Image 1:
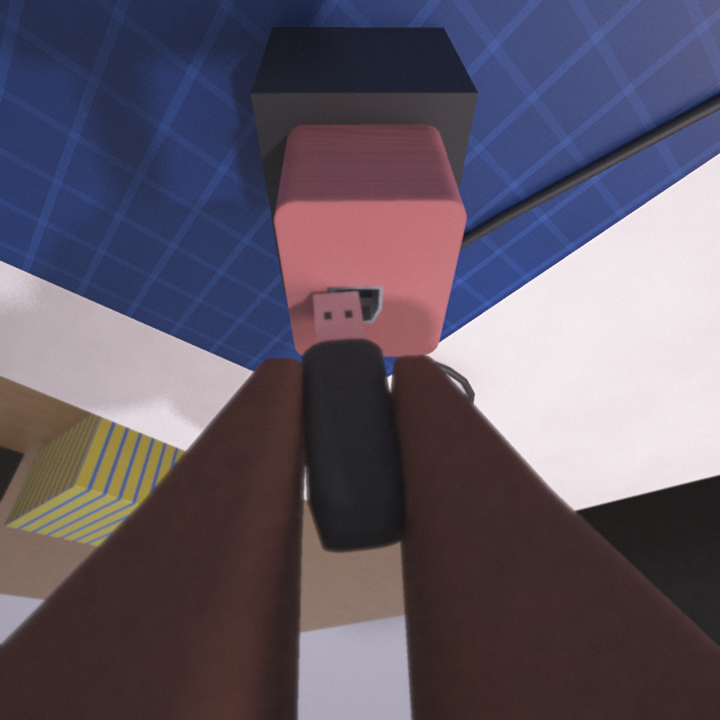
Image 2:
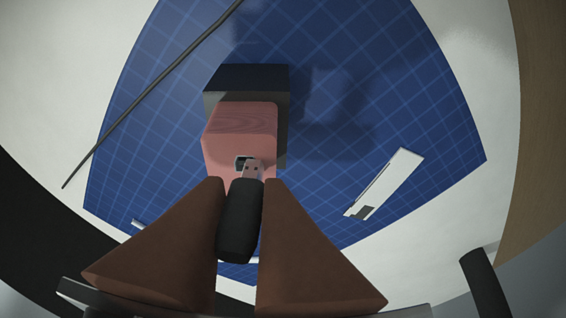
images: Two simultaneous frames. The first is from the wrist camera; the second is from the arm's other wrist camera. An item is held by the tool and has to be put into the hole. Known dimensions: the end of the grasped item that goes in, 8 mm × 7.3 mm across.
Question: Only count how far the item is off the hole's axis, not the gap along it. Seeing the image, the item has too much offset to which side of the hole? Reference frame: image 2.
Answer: The right
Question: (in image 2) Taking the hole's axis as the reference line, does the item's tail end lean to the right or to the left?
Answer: Left
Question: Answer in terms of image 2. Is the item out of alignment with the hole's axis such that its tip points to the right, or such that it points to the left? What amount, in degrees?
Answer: 5 degrees right
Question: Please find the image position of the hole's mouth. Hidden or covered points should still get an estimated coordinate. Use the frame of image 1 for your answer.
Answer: [355, 305]
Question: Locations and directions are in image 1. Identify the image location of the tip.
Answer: [336, 306]
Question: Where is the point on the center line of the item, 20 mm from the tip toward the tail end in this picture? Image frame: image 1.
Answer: [346, 397]
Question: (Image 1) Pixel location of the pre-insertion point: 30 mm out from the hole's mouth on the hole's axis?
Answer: [360, 452]
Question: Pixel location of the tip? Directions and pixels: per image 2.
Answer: [254, 165]
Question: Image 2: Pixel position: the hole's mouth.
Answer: [245, 164]
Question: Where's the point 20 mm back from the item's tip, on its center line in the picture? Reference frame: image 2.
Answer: [244, 203]
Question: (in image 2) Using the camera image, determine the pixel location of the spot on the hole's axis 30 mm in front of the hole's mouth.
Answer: [236, 225]
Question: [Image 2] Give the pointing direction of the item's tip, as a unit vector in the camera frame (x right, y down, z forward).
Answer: [0.08, -0.63, 0.77]
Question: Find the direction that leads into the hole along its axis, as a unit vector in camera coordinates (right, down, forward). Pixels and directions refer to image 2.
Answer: [0.00, -0.65, 0.76]
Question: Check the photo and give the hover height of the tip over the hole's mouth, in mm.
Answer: 0.5
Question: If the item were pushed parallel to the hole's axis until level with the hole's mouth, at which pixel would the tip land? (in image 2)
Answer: [254, 164]
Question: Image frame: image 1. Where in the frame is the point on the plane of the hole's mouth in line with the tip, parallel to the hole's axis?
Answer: [336, 304]
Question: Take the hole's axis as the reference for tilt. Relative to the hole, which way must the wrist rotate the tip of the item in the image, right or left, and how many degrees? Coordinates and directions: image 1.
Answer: Right, 5 degrees
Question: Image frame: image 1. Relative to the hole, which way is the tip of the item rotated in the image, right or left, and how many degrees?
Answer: Left, 5 degrees
